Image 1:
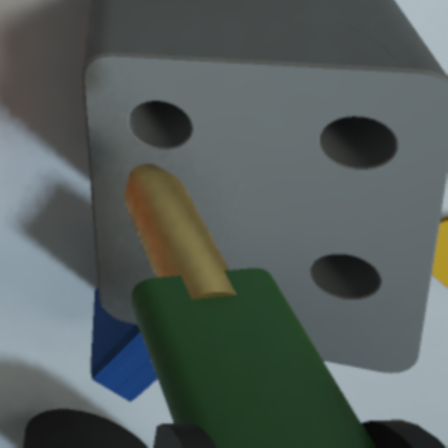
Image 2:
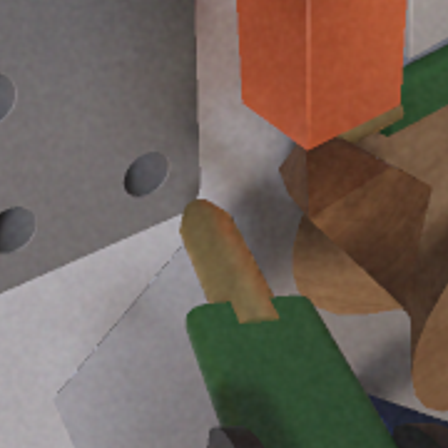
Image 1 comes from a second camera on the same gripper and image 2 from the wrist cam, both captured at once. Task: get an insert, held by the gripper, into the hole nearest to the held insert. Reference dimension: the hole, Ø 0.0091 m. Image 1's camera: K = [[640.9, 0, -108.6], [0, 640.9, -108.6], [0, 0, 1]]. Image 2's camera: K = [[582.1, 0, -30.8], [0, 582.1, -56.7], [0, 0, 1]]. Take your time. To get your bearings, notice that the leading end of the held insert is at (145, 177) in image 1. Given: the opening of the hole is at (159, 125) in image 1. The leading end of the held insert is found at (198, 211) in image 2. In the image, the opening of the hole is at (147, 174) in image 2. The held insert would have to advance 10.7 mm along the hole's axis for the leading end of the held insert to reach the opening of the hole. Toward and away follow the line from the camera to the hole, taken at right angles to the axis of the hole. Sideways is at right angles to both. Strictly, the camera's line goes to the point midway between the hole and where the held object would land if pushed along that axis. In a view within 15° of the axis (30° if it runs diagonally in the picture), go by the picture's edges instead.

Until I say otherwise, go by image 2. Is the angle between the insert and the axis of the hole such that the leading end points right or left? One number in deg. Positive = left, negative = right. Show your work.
Leading end at (198, 211)
30 mm back along its center line: (296, 420)
If it were straight, that would be at (376, 397)
The difference has a component of 73.6 px left
At about 8.92 px/mm, that's 73.6 / 8.92 = 8.3 mm
Its back end leans asin(8.3 / 30) = 16° that way, so its leading end points right
Answer: -16
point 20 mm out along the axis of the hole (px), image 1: (165, 230)
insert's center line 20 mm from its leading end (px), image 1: (209, 310)
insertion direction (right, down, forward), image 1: [0.33, -0.37, 0.87]
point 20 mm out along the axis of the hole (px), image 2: (229, 264)
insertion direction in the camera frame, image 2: [-0.32, -0.29, 0.90]
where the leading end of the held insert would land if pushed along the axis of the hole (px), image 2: (158, 168)
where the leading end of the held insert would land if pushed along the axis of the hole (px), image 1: (144, 126)

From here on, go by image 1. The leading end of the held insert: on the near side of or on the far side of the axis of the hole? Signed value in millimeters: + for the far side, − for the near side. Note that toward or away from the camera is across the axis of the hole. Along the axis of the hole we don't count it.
+0.5
